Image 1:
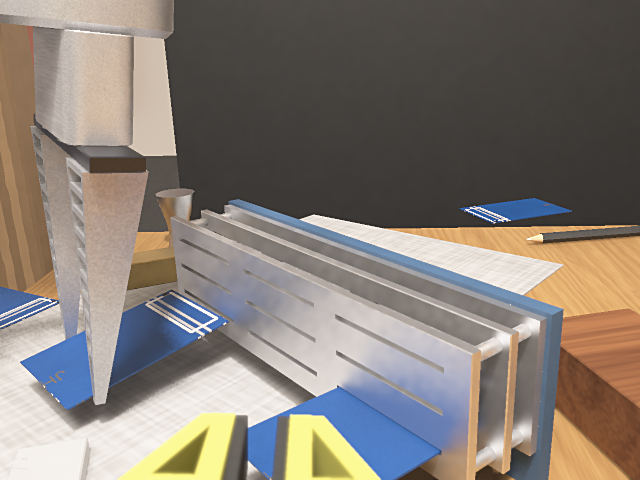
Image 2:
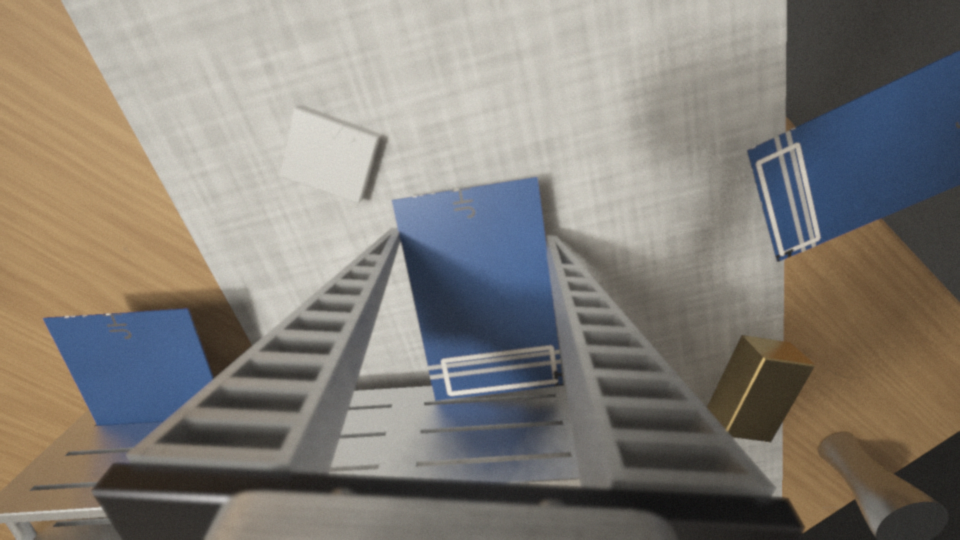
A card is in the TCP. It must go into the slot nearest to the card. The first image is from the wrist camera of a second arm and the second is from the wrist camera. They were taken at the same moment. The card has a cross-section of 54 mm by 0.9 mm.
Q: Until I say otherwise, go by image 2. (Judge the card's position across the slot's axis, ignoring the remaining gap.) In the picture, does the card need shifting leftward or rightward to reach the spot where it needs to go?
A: It needs shifting leftward.
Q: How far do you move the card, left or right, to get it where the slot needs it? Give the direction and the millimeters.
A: 3.9 mm left
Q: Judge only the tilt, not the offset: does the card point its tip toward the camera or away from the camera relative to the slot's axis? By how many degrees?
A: toward, 8°
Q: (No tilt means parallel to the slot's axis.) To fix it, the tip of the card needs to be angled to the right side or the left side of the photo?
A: It needs to be angled to the left side.
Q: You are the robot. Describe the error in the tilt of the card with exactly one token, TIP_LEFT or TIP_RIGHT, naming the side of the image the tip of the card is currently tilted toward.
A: TIP_RIGHT
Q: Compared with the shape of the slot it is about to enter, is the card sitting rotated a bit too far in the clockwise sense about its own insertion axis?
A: Yes
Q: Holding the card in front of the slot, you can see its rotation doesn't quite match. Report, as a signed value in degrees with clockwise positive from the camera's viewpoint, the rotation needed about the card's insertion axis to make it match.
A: -3 degrees
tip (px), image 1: [198, 304]
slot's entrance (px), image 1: [207, 305]
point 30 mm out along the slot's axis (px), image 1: [154, 321]
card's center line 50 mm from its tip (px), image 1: [114, 347]
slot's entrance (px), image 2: [490, 399]
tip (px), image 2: [498, 393]
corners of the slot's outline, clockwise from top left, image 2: [424, 401], [555, 393], [556, 397], [424, 405]
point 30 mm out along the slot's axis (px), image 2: [486, 339]
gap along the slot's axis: 3.1 mm
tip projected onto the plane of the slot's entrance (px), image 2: [499, 398]
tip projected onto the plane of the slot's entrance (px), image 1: [204, 303]
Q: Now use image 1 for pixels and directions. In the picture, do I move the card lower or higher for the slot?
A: Move it lower in the picture.
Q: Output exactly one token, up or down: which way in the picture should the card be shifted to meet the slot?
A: down
